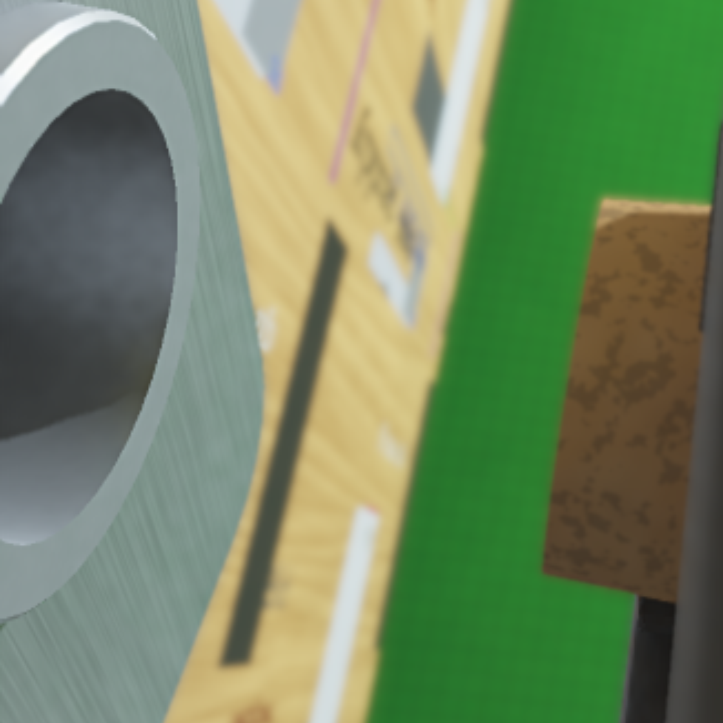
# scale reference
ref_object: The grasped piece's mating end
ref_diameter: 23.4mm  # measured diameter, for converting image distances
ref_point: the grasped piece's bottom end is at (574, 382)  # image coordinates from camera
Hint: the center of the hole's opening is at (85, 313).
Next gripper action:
It's lined up and straight, so guide it straight in.

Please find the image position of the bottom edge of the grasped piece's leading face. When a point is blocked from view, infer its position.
(543, 572)

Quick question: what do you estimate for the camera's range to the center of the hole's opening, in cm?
7.6 cm

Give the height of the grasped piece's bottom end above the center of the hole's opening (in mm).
25.8

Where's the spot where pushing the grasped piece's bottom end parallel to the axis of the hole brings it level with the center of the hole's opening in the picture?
(84, 315)

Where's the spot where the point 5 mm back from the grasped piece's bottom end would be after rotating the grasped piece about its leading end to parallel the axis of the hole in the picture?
(664, 394)
